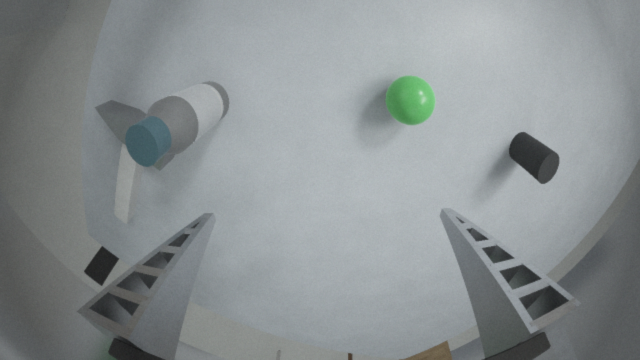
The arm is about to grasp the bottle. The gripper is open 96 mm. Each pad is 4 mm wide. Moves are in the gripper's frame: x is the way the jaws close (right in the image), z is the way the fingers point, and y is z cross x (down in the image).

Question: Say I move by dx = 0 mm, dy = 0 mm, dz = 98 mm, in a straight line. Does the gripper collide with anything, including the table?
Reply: No.

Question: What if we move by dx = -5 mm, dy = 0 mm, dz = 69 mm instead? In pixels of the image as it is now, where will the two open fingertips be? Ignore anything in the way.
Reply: (246, 150) and (391, 146)

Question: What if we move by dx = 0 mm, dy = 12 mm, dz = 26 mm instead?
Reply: (237, 202) and (417, 198)

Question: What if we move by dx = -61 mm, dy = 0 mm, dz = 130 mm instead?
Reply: (211, 127) and (310, 120)

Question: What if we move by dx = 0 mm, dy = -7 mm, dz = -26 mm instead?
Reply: (183, 248) and (472, 243)
